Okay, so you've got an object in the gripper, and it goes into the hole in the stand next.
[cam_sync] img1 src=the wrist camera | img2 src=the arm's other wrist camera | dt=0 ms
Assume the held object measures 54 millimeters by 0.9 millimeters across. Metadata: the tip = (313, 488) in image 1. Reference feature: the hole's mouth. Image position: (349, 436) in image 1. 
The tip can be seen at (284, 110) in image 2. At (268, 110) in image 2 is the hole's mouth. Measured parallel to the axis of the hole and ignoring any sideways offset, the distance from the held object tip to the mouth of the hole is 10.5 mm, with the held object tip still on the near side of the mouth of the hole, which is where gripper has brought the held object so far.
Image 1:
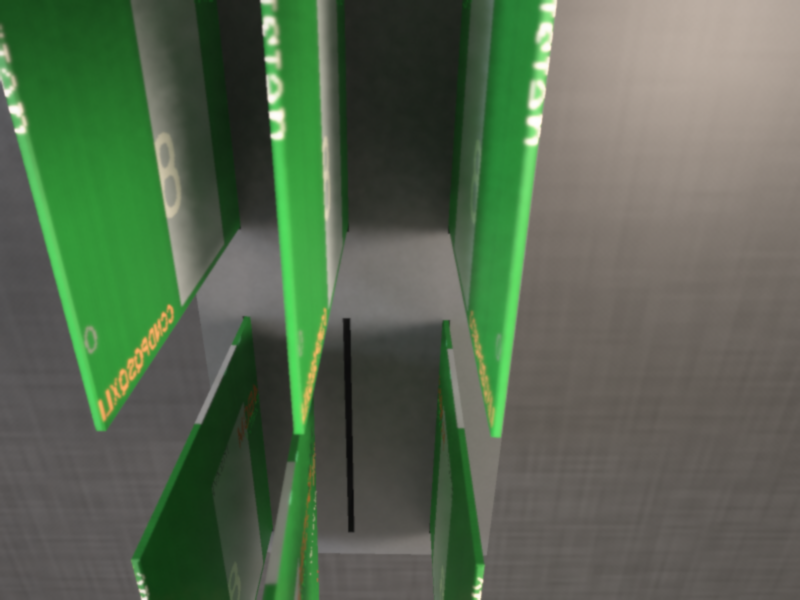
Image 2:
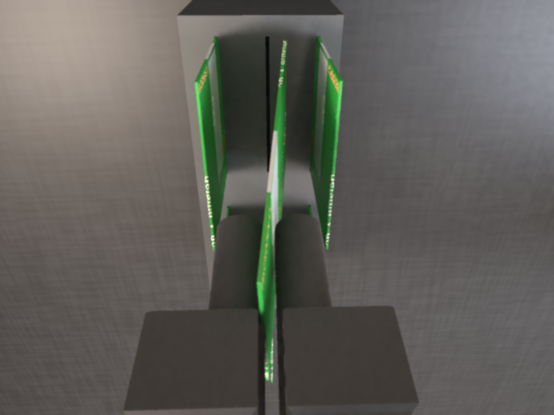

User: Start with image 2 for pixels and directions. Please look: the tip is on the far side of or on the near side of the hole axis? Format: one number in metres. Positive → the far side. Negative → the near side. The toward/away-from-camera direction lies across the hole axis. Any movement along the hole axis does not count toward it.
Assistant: -0.003

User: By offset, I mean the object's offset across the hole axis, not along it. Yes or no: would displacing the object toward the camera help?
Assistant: No

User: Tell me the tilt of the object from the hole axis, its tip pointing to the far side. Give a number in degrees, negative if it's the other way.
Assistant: -16

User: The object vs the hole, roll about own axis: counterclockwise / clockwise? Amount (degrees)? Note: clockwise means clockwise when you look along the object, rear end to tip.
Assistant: 0°

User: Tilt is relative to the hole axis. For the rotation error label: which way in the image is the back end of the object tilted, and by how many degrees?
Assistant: Left, 6°
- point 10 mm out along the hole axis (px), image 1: (345, 472)
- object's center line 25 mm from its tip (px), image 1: (307, 573)
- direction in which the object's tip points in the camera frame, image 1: [-0.10, -0.19, 0.98]
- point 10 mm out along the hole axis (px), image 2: (268, 120)
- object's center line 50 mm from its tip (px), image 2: (275, 219)
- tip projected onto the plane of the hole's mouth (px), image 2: (283, 101)
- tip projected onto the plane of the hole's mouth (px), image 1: (320, 450)
